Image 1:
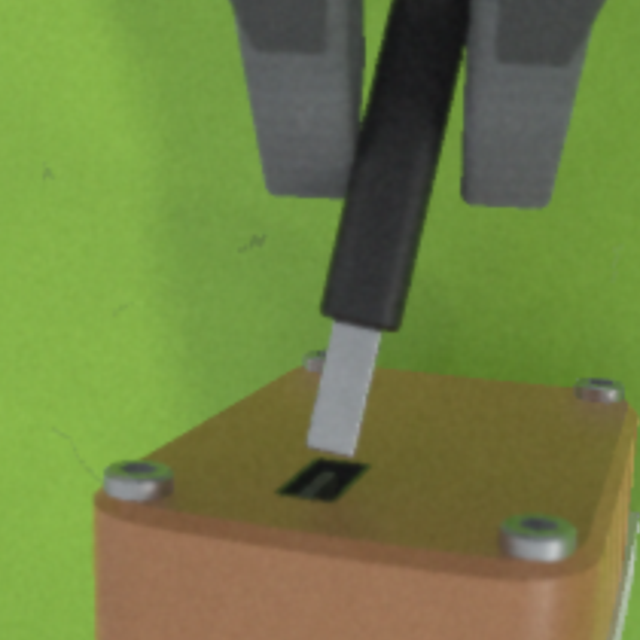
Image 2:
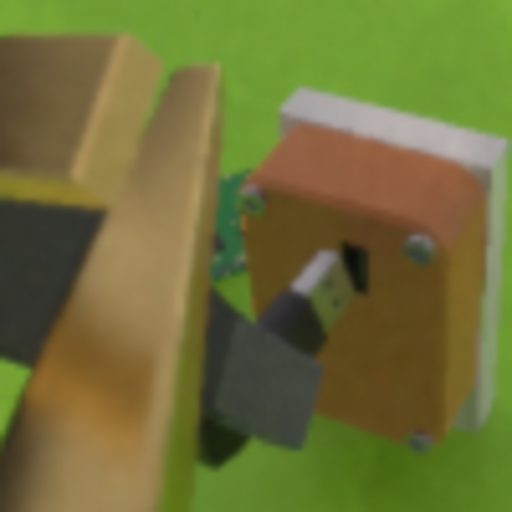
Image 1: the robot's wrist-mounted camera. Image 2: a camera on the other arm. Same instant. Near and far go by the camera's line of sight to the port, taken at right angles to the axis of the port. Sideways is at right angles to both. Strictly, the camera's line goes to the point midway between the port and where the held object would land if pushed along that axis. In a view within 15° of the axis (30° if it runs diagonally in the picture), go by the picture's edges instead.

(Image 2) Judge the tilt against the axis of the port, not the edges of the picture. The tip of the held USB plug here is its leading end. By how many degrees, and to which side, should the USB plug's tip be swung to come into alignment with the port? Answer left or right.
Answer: 3 degrees, left

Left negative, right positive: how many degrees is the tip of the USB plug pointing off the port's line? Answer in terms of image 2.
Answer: 3°

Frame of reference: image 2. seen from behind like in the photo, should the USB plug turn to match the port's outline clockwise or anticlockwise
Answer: clockwise

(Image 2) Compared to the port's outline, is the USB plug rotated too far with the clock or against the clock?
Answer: against

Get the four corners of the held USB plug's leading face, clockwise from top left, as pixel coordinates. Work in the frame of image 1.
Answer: (314, 429), (358, 439), (353, 459), (304, 447)

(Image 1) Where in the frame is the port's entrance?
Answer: (324, 479)

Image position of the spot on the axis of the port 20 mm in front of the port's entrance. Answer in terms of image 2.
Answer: (310, 332)

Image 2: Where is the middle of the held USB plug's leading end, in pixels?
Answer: (339, 272)

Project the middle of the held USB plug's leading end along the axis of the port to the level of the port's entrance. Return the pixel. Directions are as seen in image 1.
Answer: (330, 487)

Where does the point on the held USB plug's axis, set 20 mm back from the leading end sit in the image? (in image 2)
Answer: (283, 342)

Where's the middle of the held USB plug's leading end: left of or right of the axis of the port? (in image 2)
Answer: left

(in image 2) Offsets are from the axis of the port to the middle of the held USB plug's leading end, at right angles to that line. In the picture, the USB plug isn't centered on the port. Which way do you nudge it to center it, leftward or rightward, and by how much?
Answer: Rightward, 2.2 mm

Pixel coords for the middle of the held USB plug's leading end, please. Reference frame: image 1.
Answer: (332, 443)

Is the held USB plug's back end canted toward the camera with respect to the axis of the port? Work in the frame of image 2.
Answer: no

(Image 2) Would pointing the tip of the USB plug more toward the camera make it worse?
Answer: Yes

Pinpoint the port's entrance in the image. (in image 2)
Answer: (355, 268)

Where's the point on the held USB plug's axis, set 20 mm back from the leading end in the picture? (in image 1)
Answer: (379, 238)

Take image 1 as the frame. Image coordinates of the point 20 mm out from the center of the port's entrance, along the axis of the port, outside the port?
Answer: (334, 277)

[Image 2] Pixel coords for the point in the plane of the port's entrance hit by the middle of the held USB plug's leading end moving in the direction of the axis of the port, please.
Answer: (349, 258)

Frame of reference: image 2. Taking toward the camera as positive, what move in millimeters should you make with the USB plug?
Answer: -1.5 mm

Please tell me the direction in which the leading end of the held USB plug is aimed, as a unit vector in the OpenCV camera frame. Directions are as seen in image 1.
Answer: [-0.22, 0.97, -0.04]

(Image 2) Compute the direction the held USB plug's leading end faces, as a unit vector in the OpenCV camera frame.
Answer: [0.52, -0.63, 0.57]

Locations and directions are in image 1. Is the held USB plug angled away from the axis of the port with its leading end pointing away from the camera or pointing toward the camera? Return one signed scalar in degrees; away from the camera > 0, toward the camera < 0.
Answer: -6

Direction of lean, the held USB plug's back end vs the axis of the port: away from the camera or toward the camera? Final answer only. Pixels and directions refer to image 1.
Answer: away
